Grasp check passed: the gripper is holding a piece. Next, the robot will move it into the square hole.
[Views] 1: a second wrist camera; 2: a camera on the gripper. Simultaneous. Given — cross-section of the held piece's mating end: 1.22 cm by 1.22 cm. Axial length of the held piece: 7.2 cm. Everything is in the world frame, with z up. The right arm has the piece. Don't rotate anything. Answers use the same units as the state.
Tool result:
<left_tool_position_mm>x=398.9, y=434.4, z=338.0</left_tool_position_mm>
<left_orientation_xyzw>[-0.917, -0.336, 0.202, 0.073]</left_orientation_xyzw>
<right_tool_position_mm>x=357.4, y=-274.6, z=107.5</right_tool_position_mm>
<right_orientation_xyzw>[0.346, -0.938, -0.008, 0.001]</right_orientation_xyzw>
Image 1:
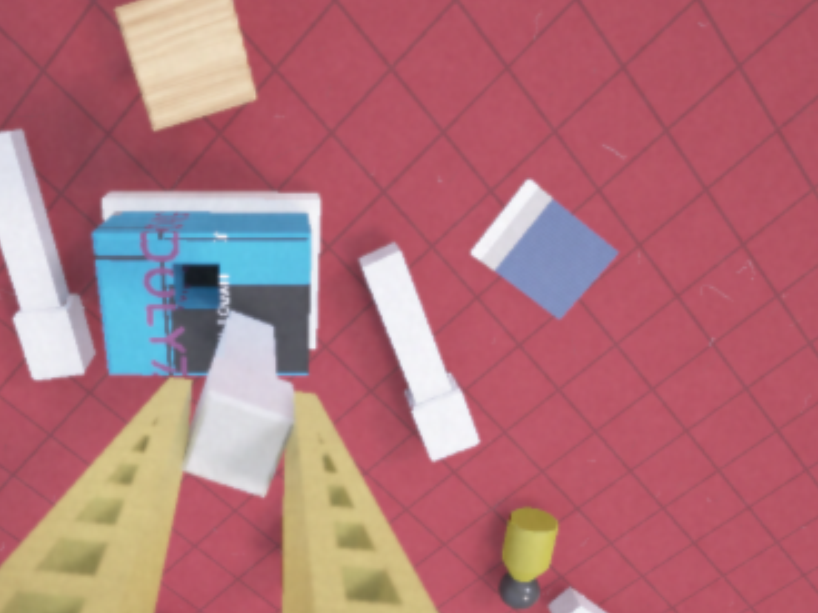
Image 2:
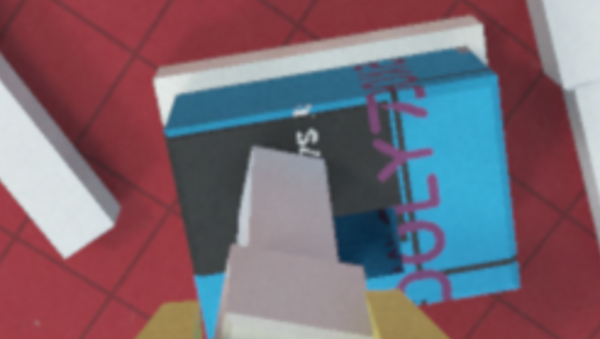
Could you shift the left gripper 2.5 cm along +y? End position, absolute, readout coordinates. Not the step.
x=398.9, y=459.4, z=338.0

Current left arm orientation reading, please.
[-0.917, -0.336, 0.202, 0.073]
